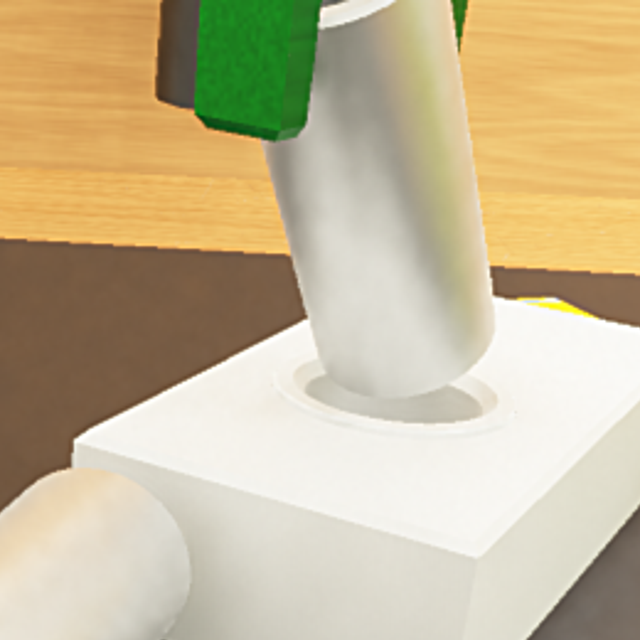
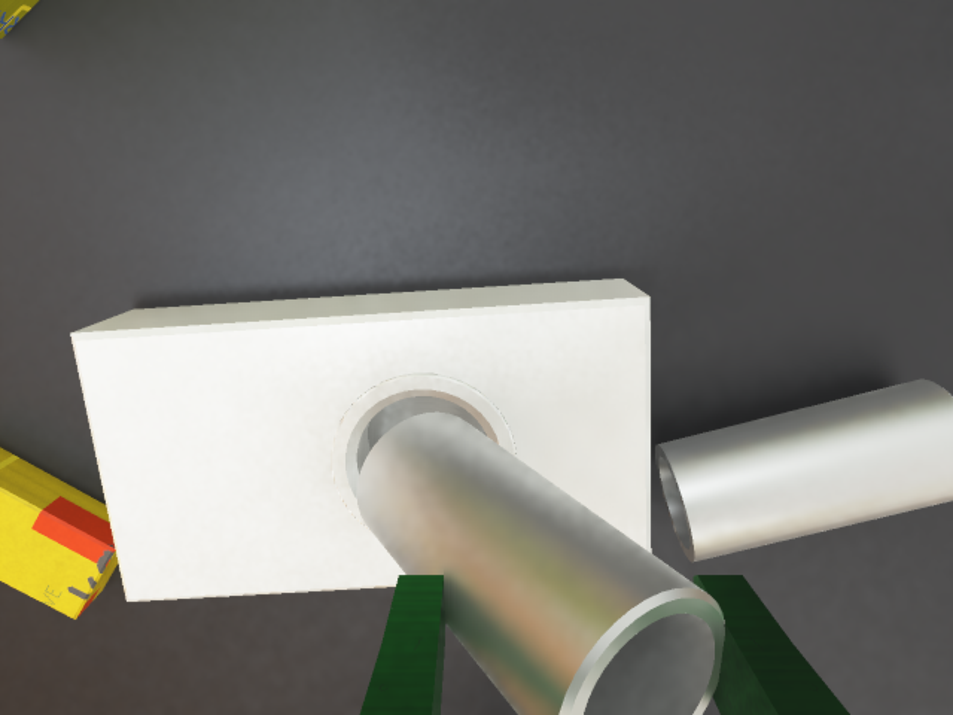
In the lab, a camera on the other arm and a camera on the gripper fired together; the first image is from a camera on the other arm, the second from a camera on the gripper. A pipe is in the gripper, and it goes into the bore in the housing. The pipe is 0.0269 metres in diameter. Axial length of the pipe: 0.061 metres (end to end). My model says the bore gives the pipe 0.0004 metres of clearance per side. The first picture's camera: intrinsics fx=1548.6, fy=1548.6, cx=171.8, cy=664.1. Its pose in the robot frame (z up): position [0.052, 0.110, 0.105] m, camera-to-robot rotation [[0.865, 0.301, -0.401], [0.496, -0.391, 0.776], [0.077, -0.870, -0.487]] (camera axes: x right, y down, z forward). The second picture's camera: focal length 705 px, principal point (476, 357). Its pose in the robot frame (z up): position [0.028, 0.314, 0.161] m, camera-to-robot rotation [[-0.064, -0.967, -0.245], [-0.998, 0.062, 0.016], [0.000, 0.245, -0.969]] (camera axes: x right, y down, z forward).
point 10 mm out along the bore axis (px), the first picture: (404, 323)
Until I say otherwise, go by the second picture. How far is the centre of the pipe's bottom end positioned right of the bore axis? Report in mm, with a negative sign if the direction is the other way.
1
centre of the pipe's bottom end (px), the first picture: (405, 334)
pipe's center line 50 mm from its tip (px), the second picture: (594, 639)
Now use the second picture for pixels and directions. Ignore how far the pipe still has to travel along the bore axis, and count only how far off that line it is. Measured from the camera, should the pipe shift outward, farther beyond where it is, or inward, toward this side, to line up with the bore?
Outward
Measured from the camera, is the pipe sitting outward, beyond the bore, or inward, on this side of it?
Inward
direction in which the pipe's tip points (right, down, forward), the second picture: [-0.51, -0.28, 0.82]
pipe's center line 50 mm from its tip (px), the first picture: (344, 37)
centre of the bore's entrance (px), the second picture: (423, 464)
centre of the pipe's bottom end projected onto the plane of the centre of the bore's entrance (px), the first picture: (397, 389)
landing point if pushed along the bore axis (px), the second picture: (427, 461)
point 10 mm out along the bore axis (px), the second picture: (419, 485)
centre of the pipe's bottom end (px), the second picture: (424, 479)
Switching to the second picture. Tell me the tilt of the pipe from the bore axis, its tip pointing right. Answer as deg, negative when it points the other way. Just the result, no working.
-31
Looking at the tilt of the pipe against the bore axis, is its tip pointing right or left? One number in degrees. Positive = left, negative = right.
31
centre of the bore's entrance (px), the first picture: (395, 387)
